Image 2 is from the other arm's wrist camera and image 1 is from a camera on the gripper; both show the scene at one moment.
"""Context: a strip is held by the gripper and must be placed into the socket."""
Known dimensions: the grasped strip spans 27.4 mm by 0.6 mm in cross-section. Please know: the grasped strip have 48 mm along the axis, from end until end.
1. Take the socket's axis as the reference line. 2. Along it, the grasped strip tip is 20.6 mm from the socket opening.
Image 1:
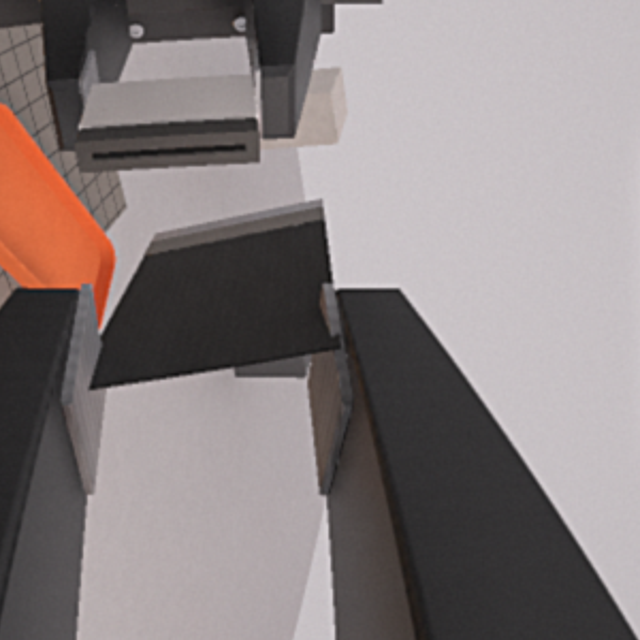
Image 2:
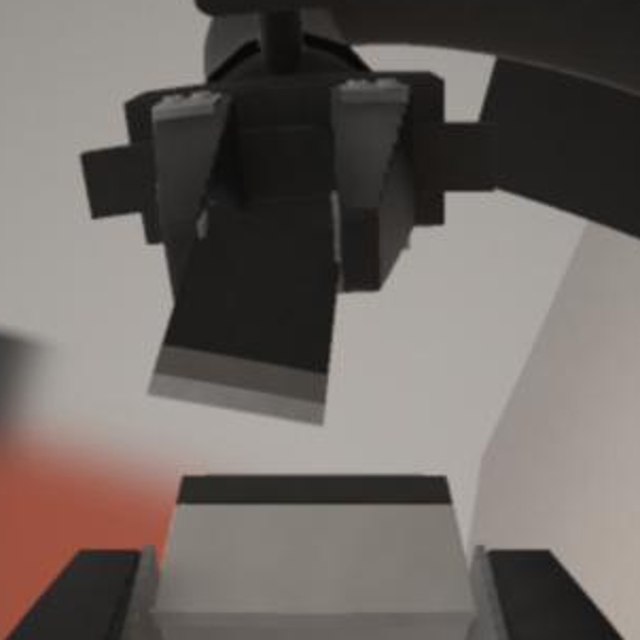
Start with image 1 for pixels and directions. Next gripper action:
Swing the strip's back end 7 degrees to the right and 20 degrees further from the camera, pivoting on its tip. Twist it 12 degrees clockwise, as seen from its back end. Shift the strip 12 mm to the left and 1 mm further from the camera. Then push it straight in.
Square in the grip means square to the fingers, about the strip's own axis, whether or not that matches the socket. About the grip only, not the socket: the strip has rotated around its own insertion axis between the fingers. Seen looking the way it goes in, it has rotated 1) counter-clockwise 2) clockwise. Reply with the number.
1
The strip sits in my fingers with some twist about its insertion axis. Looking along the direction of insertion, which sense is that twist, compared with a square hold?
Counterclockwise
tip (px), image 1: [237, 217]
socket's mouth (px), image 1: [167, 152]
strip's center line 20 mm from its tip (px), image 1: [226, 264]
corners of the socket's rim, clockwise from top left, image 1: [91, 154], [245, 144], [245, 151], [92, 160]
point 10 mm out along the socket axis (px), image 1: [165, 183]
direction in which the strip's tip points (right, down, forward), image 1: [0.13, -0.36, 0.92]
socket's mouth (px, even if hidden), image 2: [314, 495]
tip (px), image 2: [234, 409]
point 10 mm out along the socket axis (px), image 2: [314, 450]
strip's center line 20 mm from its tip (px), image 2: [253, 316]
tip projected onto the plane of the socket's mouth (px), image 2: [220, 495]
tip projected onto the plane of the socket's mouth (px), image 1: [233, 148]
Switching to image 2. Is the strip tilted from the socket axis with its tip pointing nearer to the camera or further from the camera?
further
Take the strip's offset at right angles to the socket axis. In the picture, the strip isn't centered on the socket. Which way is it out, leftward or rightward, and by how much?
Leftward, 12 mm
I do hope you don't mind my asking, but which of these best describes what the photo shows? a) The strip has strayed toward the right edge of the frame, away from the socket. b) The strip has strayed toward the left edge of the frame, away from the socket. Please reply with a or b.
b
